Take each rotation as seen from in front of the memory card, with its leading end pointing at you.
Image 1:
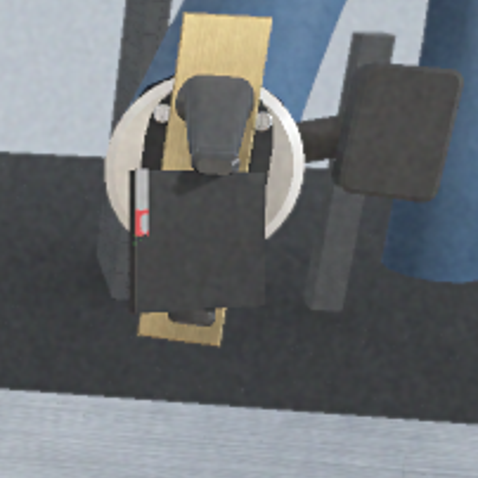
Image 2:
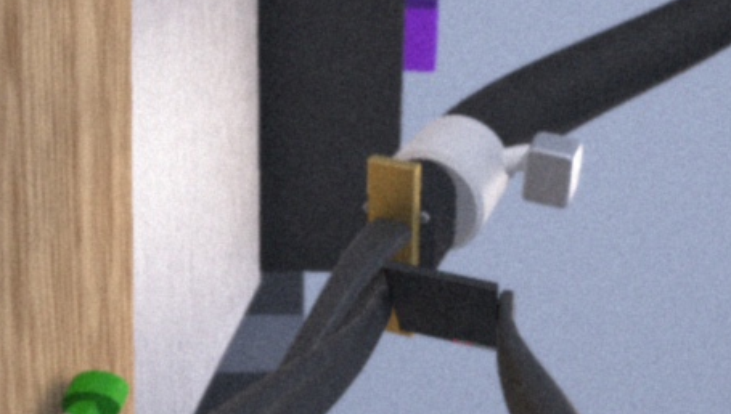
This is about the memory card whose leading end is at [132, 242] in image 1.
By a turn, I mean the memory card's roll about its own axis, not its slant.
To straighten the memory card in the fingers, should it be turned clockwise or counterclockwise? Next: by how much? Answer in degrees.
Clockwise, 11°
